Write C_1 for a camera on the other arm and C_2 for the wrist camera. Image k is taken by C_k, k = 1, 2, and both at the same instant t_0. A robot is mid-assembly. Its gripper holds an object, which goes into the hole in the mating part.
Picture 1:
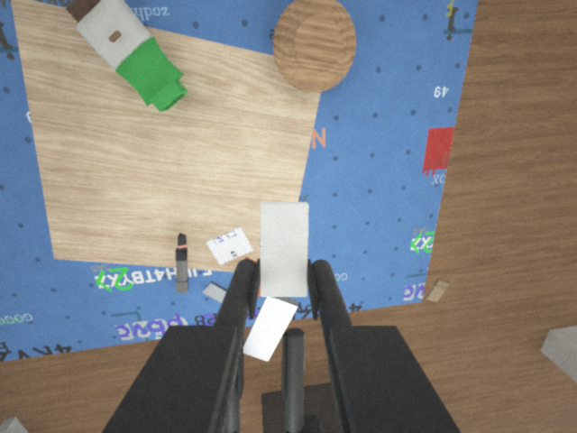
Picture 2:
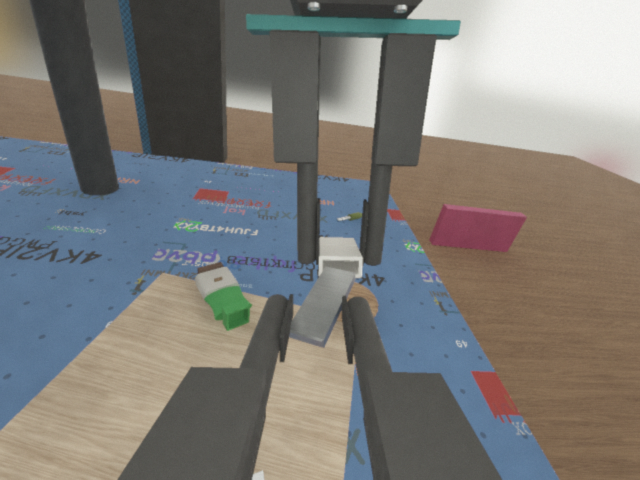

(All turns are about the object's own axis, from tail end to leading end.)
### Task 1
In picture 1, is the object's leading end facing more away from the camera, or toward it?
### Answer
Toward
